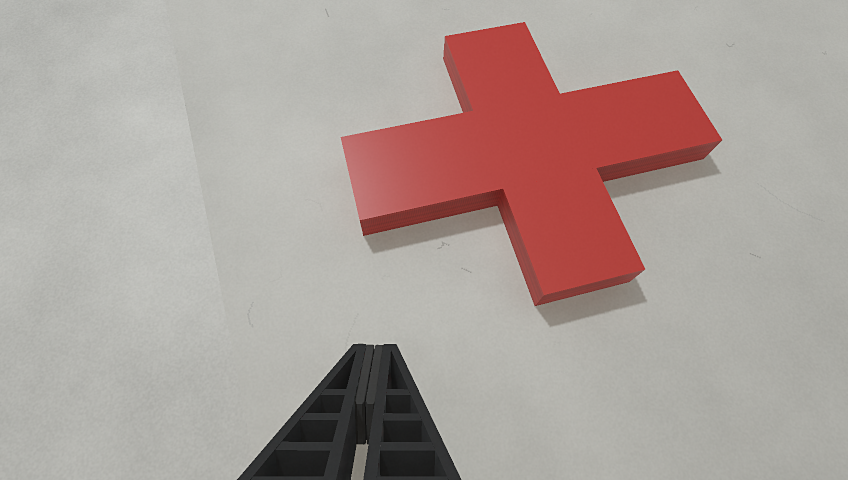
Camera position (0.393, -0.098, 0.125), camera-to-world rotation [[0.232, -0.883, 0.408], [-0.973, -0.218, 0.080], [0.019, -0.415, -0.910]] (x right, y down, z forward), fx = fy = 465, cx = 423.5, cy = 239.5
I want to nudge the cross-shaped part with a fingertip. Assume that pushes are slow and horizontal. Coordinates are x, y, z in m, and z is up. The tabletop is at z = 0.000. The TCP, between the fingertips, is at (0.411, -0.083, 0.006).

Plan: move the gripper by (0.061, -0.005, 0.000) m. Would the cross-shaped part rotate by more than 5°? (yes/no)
yes
